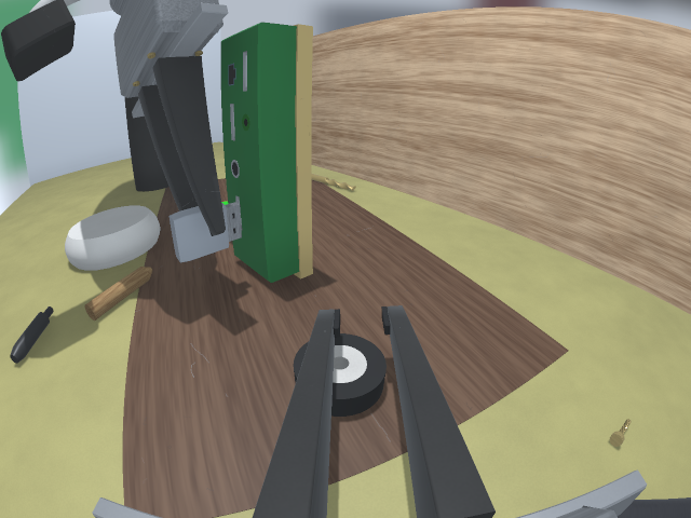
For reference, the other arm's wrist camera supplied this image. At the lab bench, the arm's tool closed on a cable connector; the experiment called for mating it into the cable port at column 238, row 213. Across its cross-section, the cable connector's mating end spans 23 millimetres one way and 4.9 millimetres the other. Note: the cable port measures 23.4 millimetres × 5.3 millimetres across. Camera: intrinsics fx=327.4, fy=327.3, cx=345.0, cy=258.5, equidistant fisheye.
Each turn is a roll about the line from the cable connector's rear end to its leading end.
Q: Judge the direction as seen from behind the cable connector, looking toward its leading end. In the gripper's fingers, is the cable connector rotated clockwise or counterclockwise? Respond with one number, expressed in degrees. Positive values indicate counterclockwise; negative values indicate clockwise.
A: -27.7
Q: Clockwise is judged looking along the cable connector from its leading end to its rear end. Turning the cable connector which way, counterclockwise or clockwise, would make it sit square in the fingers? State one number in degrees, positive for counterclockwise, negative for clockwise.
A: -27.7
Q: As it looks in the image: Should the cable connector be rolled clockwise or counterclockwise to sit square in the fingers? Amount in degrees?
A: counterclockwise, 27.7°
